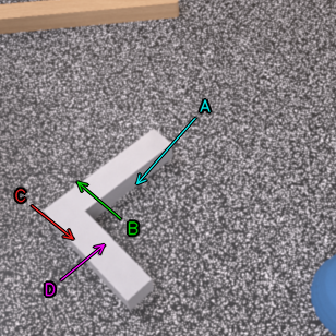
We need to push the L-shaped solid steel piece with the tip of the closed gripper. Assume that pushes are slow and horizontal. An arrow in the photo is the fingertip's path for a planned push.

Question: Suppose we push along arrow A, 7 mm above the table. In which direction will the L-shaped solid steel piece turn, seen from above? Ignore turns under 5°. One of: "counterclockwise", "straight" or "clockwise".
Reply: straight
